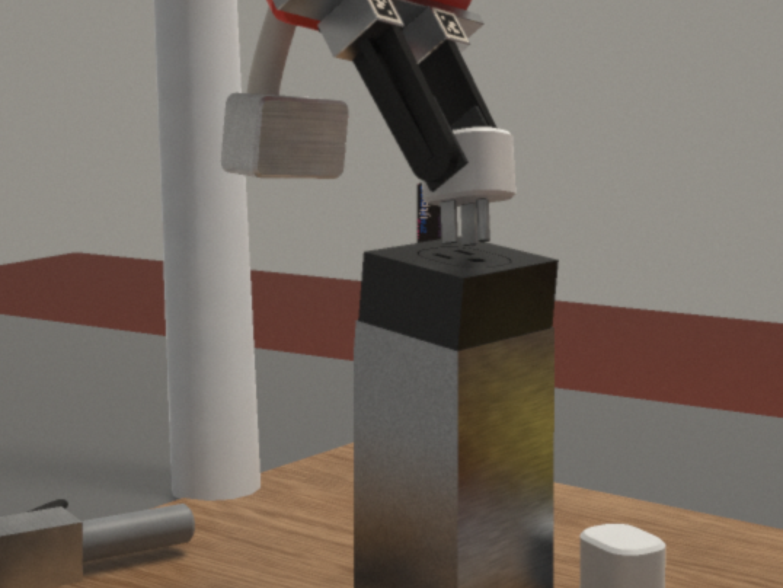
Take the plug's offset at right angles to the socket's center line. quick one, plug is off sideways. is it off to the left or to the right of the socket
to the right
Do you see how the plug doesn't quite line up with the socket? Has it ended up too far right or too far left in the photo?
It's ended up too far right.
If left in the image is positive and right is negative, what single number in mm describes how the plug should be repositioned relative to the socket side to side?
+2 mm
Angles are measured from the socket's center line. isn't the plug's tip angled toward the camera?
yes
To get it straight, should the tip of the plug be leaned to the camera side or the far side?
Lean it 18° to the far side.
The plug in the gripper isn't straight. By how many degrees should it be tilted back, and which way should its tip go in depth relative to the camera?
18°, tip away from the camera
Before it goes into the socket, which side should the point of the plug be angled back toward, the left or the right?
It should be angled back toward the left.
